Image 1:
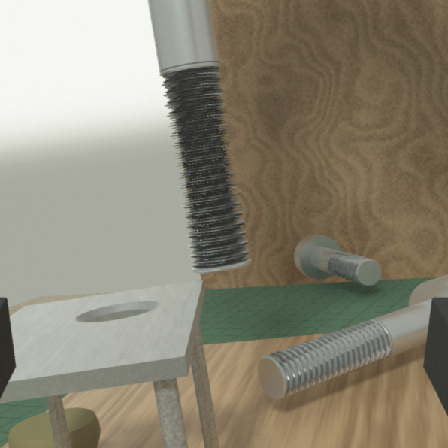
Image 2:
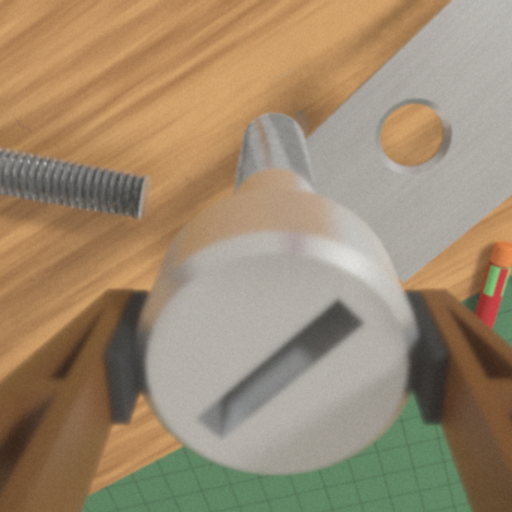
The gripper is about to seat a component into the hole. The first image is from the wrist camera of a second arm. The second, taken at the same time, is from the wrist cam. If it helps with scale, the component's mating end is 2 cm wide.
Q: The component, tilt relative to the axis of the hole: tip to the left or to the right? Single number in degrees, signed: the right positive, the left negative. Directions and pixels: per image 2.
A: 0
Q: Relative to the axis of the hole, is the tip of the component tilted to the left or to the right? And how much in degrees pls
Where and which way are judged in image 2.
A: 0 degrees
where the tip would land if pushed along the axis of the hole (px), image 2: (274, 140)
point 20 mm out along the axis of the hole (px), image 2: (427, 153)
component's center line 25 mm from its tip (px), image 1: (209, 191)
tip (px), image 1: (222, 267)
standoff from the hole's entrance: 3.5 mm
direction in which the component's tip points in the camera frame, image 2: [-0.01, -0.41, 0.91]
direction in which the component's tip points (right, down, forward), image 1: [0.16, 0.98, 0.14]
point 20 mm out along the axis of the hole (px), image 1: (105, 242)
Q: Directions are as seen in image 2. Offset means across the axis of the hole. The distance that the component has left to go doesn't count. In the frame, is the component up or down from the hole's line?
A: It's down from the line in the frame.
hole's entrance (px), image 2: (413, 137)
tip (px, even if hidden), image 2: (274, 143)
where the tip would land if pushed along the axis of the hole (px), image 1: (223, 277)
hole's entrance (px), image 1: (117, 311)
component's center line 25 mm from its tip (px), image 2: (274, 164)
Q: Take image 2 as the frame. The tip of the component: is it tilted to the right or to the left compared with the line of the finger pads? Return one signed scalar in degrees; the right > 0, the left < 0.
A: 0
